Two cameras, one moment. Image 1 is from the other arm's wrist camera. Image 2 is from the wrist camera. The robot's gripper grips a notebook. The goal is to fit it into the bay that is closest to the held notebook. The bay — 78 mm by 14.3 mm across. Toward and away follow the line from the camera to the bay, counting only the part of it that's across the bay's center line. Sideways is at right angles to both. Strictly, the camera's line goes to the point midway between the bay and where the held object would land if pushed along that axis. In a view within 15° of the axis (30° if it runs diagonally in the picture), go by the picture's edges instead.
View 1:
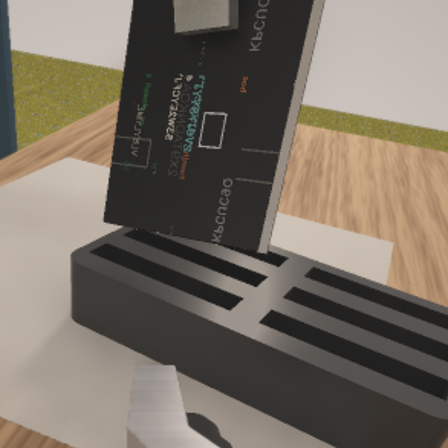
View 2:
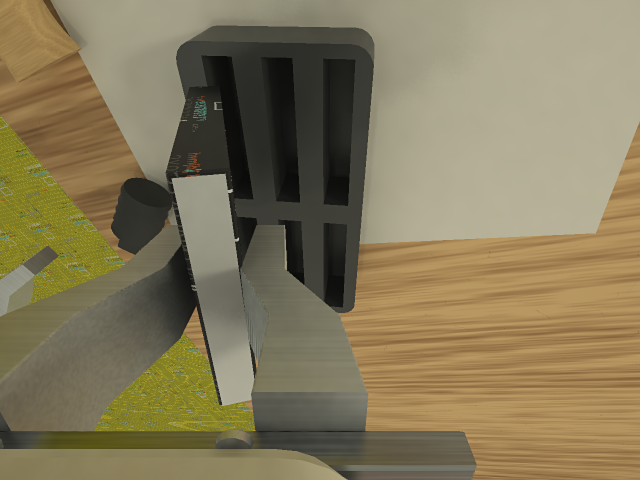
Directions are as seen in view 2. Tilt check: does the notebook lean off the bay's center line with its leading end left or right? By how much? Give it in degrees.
left, 11 degrees
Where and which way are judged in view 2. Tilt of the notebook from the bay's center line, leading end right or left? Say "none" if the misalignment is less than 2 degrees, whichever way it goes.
left
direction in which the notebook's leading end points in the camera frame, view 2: [-0.25, -0.51, 0.82]
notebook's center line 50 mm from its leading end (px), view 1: (203, 112)
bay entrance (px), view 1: (163, 274)
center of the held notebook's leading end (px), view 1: (181, 237)
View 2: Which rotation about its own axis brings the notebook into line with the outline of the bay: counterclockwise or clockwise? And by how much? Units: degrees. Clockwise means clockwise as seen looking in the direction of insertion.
counterclockwise, 1 degree
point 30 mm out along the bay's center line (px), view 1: (171, 212)
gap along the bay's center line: 21.3 mm
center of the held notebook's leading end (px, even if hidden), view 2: (217, 169)
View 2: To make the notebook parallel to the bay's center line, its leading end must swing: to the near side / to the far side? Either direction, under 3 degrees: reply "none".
near side
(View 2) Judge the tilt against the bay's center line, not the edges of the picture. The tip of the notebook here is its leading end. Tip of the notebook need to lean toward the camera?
Yes
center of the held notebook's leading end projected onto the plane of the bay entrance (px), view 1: (175, 280)
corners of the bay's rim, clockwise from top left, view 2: (201, 55), (231, 56), (253, 199), (230, 198)
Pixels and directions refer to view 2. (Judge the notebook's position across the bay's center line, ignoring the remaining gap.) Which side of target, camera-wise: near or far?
Far.
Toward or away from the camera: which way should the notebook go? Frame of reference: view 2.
Toward the camera
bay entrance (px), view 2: (230, 136)
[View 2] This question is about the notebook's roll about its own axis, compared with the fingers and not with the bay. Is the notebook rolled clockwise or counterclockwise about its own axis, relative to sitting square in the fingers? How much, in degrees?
0 degrees
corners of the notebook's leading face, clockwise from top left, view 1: (103, 222), (118, 225), (266, 253), (256, 252)
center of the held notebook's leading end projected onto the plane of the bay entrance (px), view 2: (230, 149)
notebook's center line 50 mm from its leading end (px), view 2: (219, 215)
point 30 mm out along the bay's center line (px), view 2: (210, 165)
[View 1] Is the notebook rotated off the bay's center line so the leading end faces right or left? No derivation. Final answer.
left
